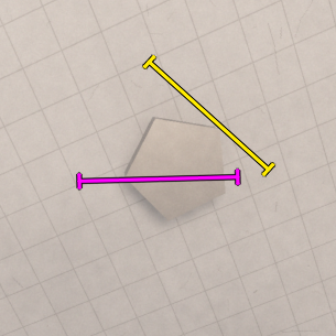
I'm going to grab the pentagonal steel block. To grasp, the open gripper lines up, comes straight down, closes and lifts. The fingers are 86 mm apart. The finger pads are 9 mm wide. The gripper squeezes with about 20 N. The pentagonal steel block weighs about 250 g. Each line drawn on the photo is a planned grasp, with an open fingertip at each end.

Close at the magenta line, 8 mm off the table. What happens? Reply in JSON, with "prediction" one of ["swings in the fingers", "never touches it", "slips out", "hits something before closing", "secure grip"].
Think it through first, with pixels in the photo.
Open fingertips: (79, 181) and (237, 177)
Way in: clear.
The fingers overlap it by 9 mm from their tips.
Width at the pads: 50 mm
Once gripped, the pads press on it about 20° from head-on.
Weight: about 250 g
Center of mass: (176, 166), 7 mm horizontally from the middle of where it's gripped
The pads can hold that.
Answer: {"prediction": "secure grip"}
